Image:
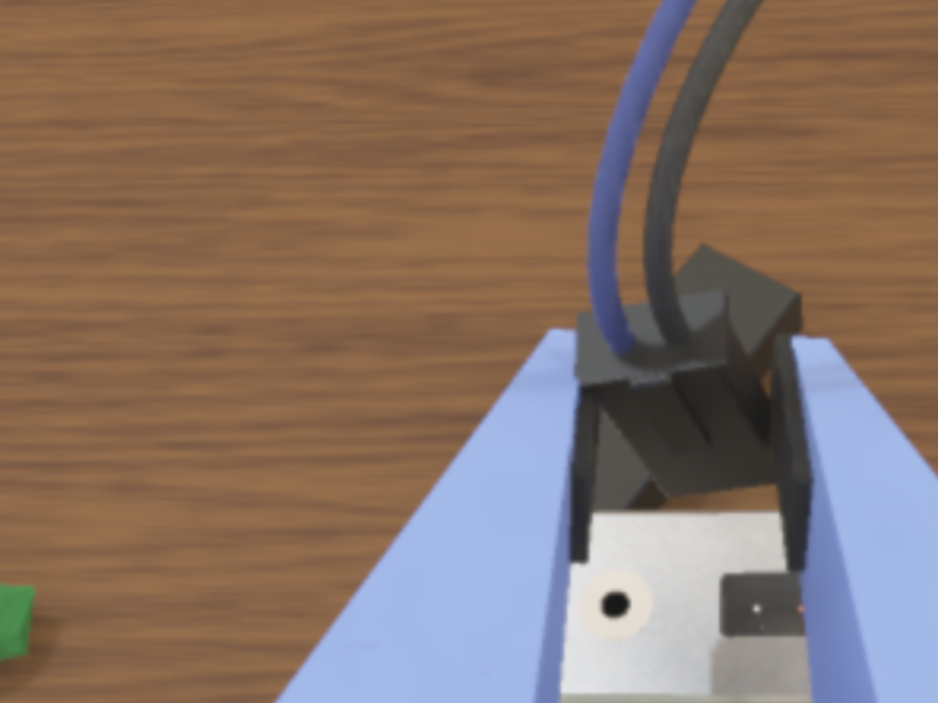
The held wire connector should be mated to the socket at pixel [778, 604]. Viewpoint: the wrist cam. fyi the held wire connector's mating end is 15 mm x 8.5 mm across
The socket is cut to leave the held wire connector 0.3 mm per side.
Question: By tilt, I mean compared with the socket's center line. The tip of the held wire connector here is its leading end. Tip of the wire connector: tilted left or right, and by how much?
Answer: Right by 12°

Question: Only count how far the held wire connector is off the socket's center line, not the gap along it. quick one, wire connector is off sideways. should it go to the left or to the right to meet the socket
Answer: to the right

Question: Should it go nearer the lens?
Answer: Yes

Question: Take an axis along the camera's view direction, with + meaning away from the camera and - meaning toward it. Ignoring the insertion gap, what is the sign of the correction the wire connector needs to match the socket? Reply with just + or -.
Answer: -

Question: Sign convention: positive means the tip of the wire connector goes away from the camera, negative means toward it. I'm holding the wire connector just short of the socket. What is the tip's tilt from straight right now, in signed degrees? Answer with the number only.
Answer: 3

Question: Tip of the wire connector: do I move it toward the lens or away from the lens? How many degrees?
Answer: Toward the lens, 3°
